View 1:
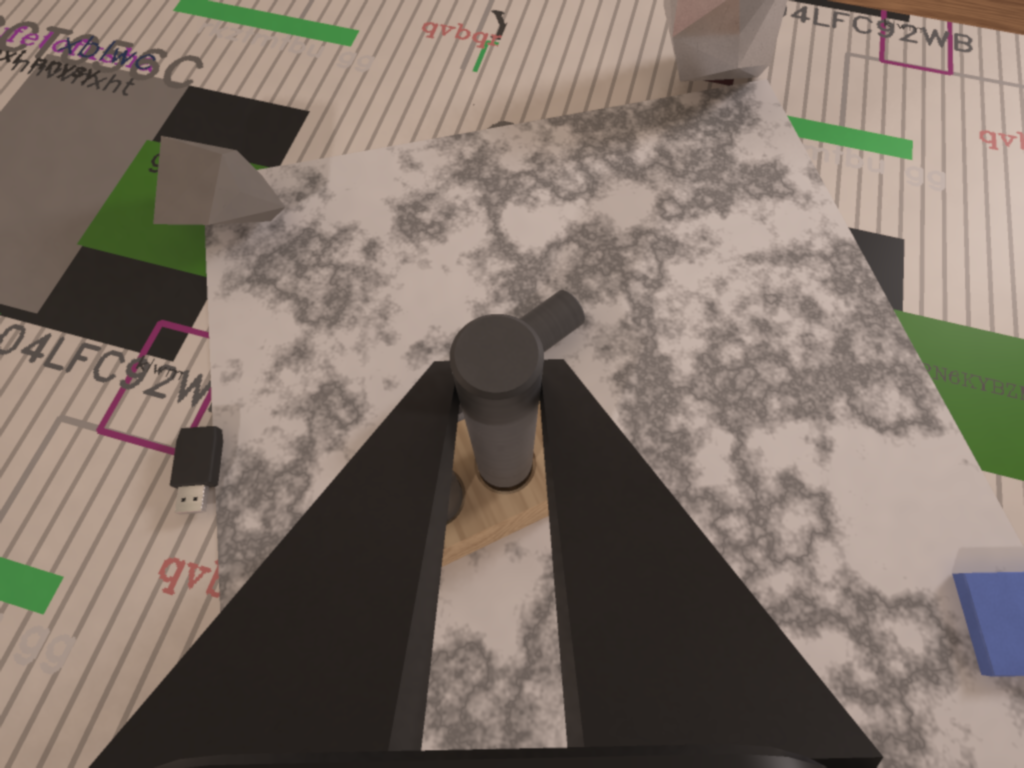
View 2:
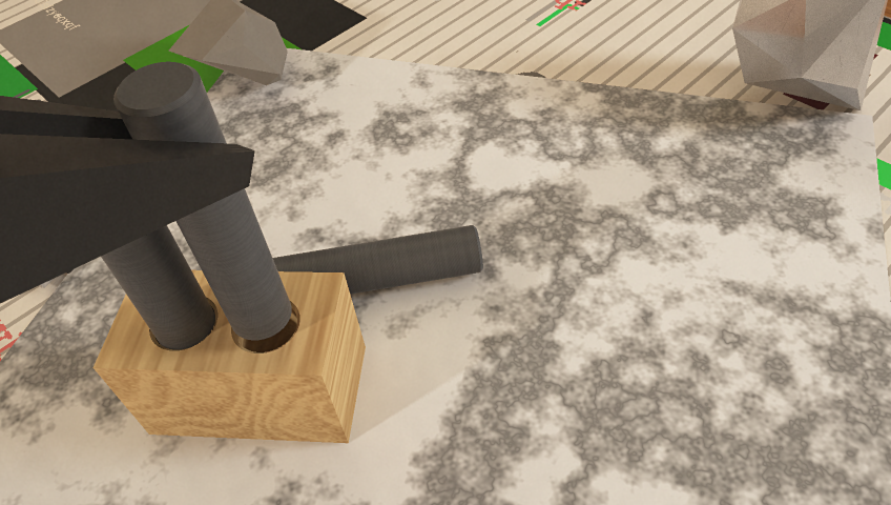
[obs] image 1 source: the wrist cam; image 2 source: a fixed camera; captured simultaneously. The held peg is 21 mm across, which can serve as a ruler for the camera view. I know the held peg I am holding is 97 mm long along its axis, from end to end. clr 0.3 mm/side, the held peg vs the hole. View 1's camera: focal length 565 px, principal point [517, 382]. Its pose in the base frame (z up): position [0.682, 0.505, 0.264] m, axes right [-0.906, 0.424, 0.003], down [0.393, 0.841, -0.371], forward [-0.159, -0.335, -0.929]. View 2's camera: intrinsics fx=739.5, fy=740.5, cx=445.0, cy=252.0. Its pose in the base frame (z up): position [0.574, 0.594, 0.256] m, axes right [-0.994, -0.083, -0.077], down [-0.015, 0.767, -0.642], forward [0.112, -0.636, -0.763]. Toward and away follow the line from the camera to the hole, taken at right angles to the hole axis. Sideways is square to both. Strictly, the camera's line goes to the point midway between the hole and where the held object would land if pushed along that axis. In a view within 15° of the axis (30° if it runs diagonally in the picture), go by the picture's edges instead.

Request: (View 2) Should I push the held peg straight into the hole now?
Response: Yes. It's lined up and straight, so push it straight in.
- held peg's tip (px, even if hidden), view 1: [504, 460]
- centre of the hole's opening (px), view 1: [505, 463]
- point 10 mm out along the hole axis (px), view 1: [504, 456]
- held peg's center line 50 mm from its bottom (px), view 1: [501, 419]
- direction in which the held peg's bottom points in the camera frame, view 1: [0.00, 0.37, 0.93]
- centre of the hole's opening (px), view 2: [265, 323]
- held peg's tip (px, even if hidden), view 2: [262, 316]
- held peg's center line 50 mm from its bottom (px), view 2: [216, 217]
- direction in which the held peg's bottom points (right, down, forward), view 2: [0.08, 0.64, 0.76]
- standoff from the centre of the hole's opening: 4.3 mm
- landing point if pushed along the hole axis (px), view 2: [265, 323]
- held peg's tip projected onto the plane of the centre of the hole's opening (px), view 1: [504, 463]
